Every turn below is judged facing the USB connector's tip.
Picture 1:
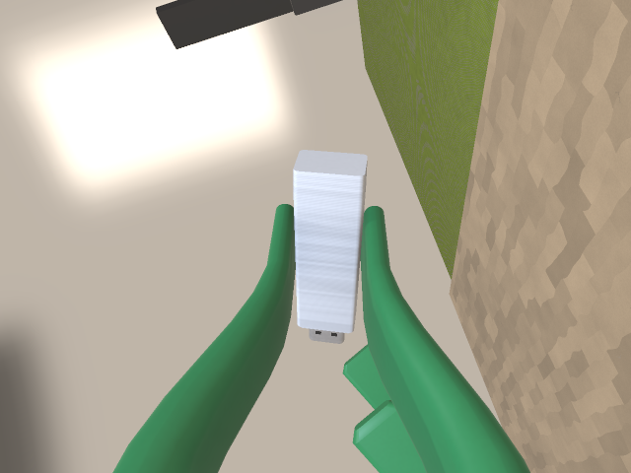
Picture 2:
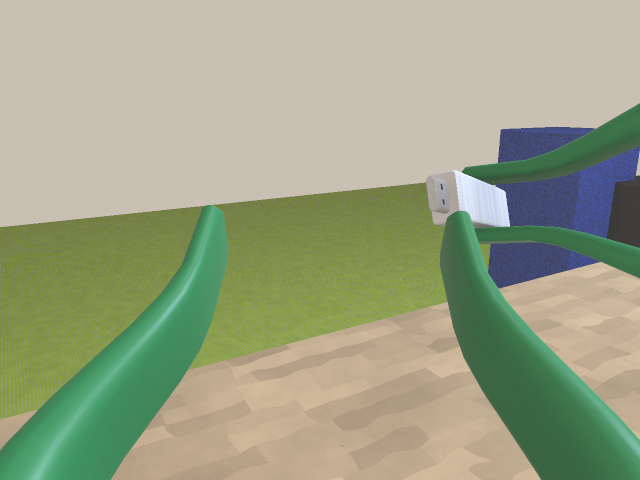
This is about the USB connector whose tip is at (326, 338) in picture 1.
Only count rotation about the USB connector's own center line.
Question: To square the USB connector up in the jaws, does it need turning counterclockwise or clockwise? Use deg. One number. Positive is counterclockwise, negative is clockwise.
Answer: -6
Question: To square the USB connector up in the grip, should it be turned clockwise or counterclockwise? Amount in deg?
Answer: 6° clockwise
